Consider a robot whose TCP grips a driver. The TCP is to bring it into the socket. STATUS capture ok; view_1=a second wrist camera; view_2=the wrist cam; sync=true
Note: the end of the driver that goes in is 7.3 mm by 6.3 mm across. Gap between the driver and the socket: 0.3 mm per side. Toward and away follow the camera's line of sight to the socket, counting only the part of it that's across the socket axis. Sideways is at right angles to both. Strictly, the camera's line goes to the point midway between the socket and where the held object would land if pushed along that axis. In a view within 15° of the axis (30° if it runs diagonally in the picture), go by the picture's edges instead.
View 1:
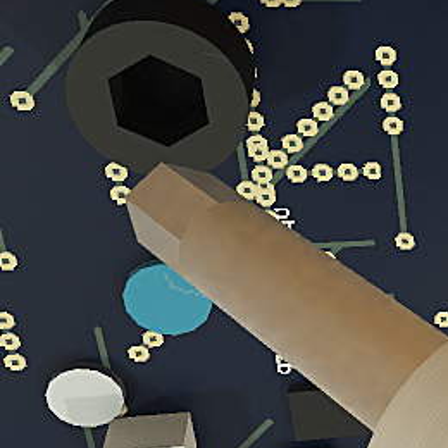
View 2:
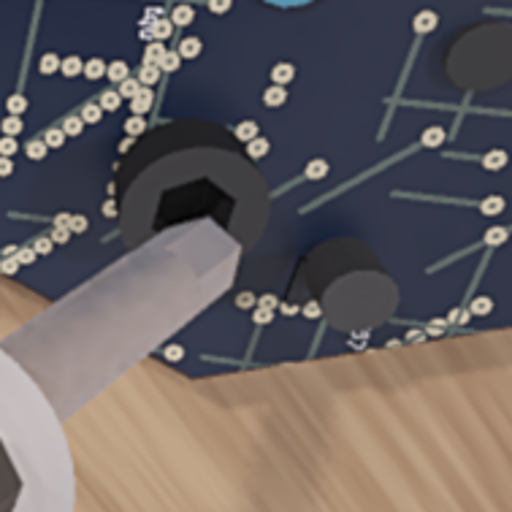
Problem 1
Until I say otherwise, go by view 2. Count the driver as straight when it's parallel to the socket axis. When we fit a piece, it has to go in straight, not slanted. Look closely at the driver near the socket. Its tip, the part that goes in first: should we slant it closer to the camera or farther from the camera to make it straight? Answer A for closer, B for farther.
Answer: A
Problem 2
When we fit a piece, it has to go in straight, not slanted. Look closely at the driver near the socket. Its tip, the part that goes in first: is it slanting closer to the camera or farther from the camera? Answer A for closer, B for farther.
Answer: B
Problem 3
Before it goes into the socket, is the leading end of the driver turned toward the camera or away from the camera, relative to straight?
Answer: away
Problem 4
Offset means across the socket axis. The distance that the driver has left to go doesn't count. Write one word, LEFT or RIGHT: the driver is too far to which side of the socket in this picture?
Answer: LEFT
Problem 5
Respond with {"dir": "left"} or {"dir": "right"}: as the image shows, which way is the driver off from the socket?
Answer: {"dir": "left"}
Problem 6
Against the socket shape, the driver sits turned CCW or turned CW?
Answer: CCW
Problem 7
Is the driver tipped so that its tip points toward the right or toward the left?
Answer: Its tip points toward the right.
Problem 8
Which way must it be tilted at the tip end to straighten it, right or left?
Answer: left
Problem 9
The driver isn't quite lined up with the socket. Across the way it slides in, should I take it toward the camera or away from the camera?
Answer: away
